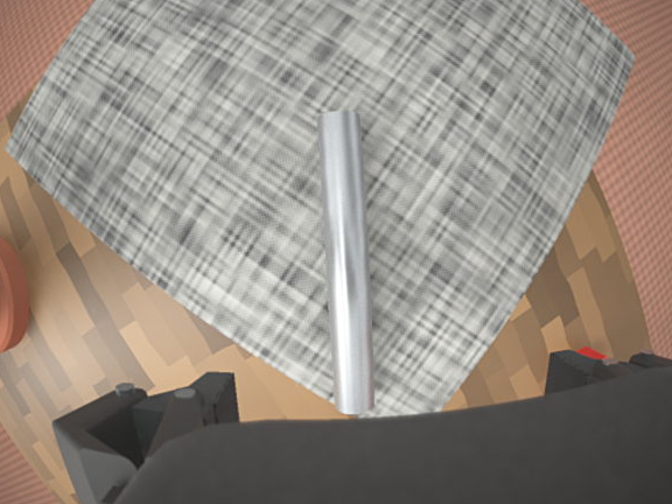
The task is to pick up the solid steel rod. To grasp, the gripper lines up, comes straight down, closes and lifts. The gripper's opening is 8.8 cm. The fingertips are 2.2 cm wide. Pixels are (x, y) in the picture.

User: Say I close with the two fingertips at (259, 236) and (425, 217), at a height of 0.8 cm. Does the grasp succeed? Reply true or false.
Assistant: true
